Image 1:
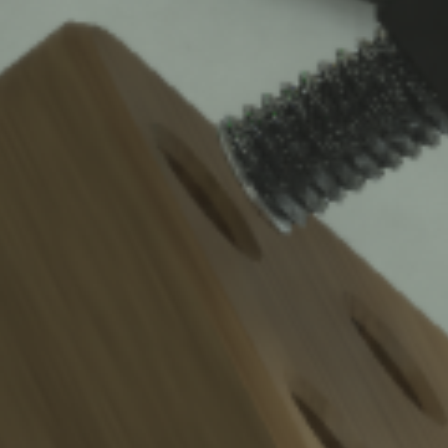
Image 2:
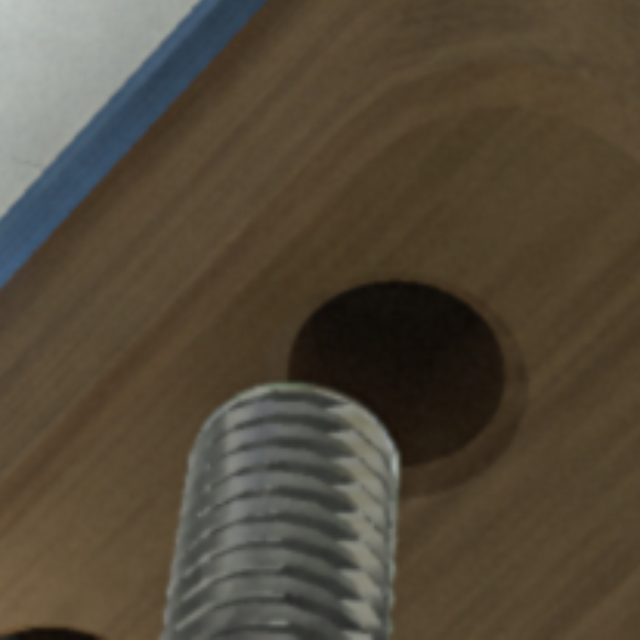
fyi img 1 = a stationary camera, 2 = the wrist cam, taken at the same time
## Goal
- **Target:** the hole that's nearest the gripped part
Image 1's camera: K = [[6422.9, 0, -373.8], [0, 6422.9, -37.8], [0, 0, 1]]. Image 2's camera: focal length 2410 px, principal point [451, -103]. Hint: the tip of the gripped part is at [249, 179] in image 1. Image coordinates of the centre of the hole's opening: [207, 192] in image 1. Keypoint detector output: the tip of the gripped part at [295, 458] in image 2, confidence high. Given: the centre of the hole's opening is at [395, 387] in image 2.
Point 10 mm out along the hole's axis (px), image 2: [391, 491]

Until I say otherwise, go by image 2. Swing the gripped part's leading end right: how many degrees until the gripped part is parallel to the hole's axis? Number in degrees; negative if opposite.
0

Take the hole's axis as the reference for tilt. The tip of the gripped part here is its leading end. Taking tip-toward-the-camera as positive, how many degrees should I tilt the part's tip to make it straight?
-7 degrees

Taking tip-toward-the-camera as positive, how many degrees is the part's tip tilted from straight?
7 degrees
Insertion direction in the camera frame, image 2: [0.00, -0.37, 0.93]
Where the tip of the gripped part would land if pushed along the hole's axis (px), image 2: [300, 411]
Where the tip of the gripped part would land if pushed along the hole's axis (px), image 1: [207, 211]
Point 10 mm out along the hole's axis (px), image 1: [295, 123]

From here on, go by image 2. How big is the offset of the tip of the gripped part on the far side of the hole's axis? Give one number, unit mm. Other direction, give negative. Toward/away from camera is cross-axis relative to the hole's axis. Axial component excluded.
2.0

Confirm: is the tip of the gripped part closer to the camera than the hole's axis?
No
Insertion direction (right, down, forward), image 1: [-0.76, 0.61, 0.23]
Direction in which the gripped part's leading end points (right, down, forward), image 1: [-0.82, 0.51, 0.25]

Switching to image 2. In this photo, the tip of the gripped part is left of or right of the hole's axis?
Left

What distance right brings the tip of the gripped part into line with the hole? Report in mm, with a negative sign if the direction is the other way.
5.4
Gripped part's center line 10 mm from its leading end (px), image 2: [281, 587]
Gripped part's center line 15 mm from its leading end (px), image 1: [396, 93]

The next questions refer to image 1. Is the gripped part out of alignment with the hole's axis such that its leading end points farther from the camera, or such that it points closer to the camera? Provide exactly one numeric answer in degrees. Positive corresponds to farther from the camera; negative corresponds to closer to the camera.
1

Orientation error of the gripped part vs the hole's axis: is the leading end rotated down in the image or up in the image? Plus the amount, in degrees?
Up, 7 degrees

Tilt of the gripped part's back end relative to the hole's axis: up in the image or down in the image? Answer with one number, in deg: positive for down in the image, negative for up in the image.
7
